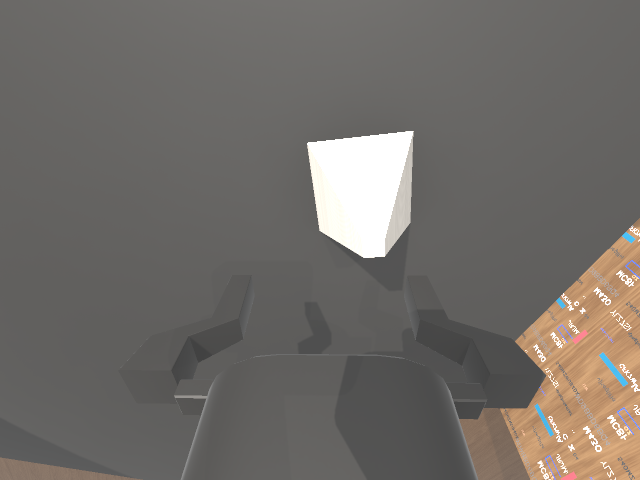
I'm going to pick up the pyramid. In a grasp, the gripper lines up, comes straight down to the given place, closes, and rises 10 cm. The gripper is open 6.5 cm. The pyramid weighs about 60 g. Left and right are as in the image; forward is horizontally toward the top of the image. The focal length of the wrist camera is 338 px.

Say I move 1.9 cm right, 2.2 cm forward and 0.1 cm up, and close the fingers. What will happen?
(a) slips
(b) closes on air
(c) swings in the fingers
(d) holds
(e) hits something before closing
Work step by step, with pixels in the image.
Open fingertips: (295, 245) and (464, 245)
Their height above the table: 6.2 cm
Way in: clear.
Between the pads: nothing. They close 0.3 cm short of it.
Answer: b
